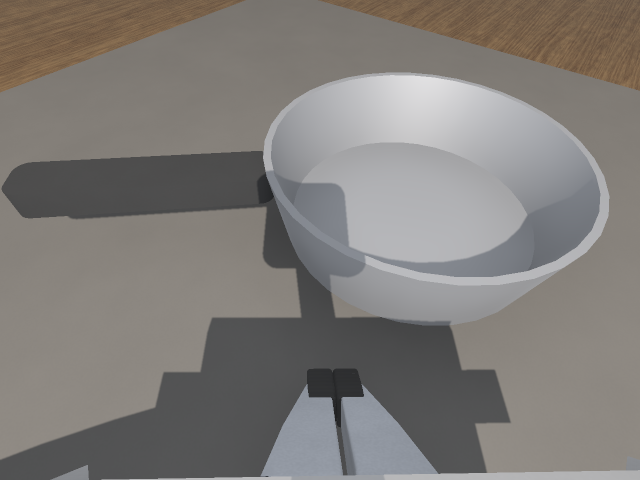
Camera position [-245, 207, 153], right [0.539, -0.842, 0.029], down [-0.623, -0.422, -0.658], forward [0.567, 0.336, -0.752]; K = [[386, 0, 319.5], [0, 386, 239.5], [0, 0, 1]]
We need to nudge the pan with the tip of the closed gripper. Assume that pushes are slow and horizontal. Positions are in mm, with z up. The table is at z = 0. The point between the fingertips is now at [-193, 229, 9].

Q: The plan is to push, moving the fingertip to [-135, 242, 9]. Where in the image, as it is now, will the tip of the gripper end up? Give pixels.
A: [374, 265]

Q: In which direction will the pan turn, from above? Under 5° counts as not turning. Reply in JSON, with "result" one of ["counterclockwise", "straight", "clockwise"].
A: {"result": "straight"}

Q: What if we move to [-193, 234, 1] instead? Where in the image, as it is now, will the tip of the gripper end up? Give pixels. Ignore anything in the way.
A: [321, 381]

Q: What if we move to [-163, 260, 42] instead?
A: [311, 240]

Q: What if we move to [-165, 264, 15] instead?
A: [299, 280]

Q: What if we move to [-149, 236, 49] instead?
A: [385, 231]

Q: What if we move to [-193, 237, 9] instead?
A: [315, 370]

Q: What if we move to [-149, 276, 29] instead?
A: [298, 224]
